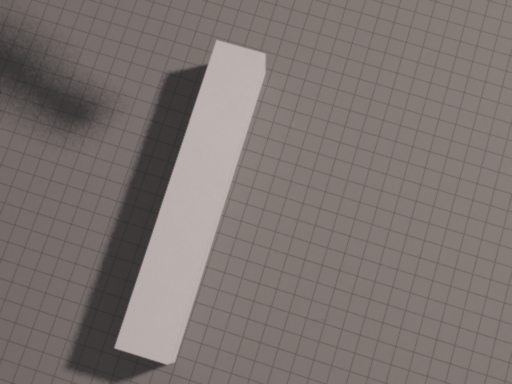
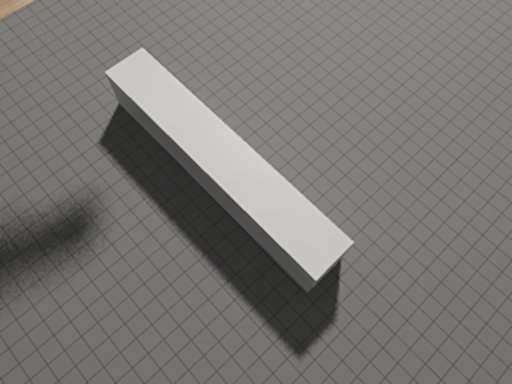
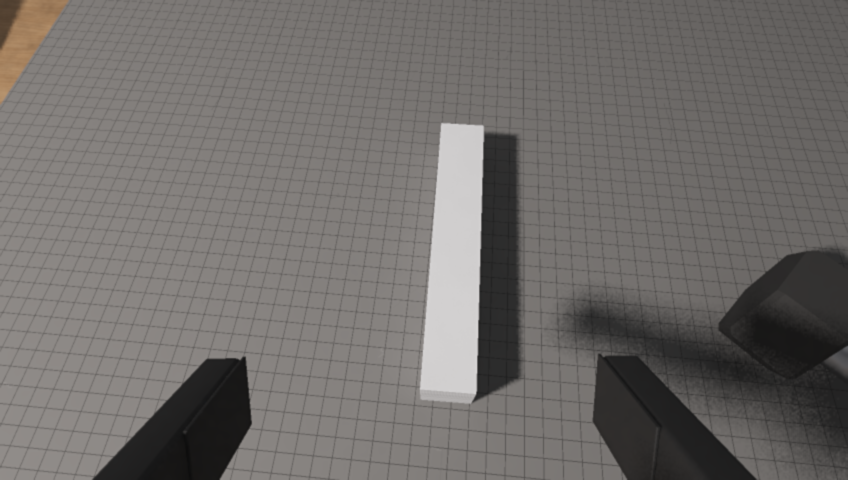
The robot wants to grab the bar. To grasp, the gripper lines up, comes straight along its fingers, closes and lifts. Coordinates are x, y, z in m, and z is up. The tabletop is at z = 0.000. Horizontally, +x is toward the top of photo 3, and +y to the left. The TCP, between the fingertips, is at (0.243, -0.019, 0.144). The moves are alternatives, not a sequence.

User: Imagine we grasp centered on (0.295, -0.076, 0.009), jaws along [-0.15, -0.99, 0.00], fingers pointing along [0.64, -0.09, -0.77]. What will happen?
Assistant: A finger hits the bar on the way in.

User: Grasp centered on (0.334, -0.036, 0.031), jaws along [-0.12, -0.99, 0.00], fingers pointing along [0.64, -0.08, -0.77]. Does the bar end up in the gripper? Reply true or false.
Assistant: true

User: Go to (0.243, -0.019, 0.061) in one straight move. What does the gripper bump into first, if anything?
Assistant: Nothing

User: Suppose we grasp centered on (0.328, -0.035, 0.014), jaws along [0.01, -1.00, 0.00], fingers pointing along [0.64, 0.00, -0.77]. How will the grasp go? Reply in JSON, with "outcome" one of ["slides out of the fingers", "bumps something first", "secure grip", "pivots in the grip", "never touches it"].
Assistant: {"outcome": "secure grip"}

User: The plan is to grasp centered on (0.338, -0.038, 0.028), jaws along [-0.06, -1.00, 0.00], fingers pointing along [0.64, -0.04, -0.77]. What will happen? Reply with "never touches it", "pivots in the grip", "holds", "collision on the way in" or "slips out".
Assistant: holds

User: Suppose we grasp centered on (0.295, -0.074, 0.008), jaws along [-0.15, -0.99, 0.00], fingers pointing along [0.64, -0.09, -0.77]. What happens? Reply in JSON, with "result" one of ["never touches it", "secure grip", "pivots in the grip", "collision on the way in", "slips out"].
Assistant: {"result": "collision on the way in"}

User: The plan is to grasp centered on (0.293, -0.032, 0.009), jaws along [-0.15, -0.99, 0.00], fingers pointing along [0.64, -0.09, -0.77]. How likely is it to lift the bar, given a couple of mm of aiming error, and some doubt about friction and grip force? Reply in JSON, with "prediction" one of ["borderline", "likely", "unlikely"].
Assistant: {"prediction": "likely"}

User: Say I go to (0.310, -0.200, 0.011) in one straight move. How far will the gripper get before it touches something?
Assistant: About 0.163 m

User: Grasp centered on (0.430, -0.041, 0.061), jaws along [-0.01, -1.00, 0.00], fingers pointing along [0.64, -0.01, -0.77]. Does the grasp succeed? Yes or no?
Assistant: No

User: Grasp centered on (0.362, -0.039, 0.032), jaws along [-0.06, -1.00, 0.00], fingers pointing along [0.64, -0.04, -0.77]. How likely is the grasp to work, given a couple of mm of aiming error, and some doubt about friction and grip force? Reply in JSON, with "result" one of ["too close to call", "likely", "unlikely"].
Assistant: {"result": "likely"}
